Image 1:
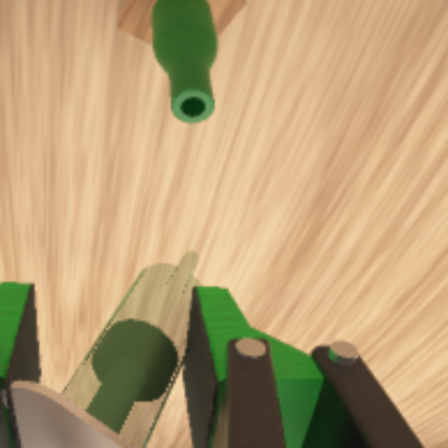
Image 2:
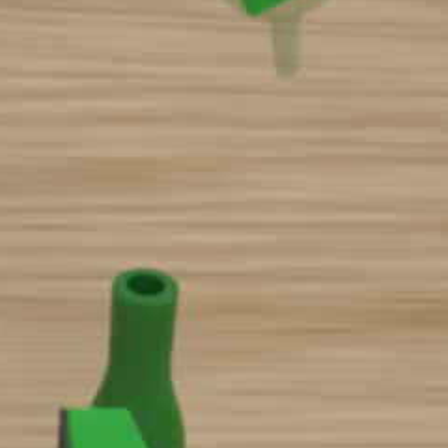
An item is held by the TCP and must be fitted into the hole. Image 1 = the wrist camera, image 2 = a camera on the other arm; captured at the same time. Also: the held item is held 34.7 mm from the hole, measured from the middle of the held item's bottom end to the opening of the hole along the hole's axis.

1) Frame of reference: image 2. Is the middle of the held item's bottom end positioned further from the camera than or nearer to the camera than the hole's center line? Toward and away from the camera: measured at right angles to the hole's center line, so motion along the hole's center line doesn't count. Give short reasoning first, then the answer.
Image 2: tip at (287, 68), hole at (145, 285)
Image 1: tip at (192, 256), hole at (193, 107)
Let g be the gap along the axis, d the offset away from image 2's camera, and s the offset to the right in image 2
s ≈ 17.3 mm
In image 2 it looks 31.2 mm out along the axis: 0.84 g + 0.54 d - 0.03 s = 31.2
In image 1 it looks -4.0 mm across the axis (right is positive): 0.89 d - 0.46 s = -4.0
Solving: g = 34.9 mm, d = 4.4 mm
Answer: Further

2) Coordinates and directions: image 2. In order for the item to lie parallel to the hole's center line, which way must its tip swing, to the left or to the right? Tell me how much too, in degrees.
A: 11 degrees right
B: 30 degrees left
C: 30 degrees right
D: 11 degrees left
D

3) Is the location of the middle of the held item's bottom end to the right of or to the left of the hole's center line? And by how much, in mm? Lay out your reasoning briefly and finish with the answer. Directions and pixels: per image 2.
Tip at (287, 68), hole at (145, 285)
Gap along the axis ≈ 34.7 mm
Pushed straight in, it lands at (252, 281)
Its miss has a component of 105.6 px to the right
Scale that way ≈ 6.12 px/mm
Offset = 105.6 / 6.12 = 17.3 mm
Answer: 17.3 mm right

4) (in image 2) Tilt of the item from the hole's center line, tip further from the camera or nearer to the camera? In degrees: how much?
26 degrees further
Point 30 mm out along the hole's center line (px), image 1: (202, 188)
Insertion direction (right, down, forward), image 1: [-0.03, -0.87, 0.49]
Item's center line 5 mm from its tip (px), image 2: (285, 41)
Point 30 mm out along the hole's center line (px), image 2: (160, 102)
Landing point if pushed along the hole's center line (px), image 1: (184, 159)

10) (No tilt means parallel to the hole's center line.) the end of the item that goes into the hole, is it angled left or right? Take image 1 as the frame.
right

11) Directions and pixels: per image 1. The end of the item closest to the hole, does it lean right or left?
It leans right.
